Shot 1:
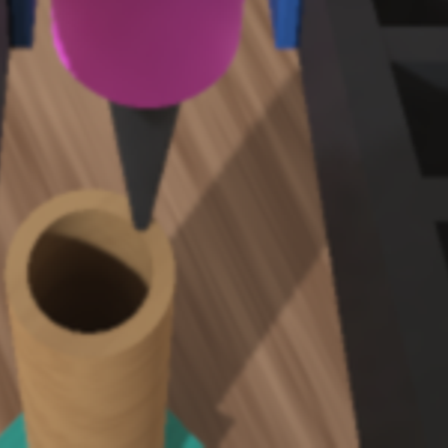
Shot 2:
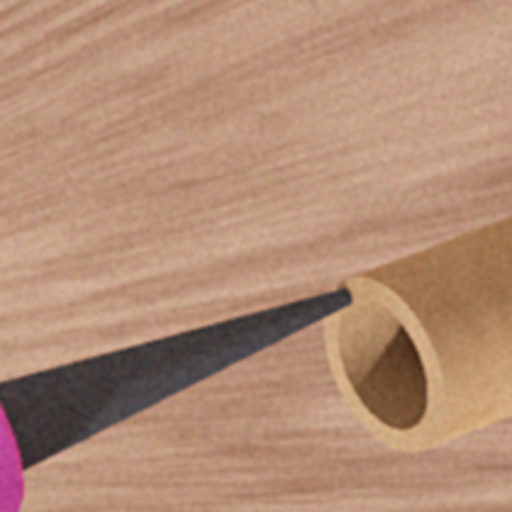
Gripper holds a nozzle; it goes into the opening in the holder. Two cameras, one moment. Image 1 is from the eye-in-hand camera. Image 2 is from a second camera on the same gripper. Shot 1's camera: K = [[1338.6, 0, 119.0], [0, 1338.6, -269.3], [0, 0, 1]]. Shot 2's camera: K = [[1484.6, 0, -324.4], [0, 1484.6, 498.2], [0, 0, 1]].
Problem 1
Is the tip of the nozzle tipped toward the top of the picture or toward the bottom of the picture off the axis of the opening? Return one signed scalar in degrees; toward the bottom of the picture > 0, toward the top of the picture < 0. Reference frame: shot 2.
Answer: 0.0

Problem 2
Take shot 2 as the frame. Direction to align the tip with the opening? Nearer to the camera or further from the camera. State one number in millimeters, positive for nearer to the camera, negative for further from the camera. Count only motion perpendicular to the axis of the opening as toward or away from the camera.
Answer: 0.7

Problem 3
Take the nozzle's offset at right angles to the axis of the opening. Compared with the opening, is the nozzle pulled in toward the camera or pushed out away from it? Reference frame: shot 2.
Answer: Pushed out

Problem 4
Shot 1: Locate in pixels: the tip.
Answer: x=141, y=223

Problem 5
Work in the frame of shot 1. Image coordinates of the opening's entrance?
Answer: x=89, y=269

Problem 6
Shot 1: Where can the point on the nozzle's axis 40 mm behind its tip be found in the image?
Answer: x=146, y=36

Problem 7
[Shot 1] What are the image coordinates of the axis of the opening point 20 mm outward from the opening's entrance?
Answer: x=87, y=187

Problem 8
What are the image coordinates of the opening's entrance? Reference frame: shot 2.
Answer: x=381, y=365

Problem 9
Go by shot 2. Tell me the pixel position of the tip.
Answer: x=346, y=296

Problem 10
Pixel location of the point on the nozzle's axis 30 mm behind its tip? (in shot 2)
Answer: x=88, y=396

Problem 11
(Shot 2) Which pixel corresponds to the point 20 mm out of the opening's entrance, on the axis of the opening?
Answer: x=209, y=432

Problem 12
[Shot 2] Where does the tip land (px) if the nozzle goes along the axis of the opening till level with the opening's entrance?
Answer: x=348, y=296

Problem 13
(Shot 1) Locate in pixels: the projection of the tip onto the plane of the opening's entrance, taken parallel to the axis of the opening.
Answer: x=141, y=224

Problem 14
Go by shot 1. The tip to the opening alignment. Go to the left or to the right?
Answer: Left

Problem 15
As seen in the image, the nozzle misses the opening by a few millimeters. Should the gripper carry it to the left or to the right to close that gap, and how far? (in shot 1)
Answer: To the left, 6.0 mm
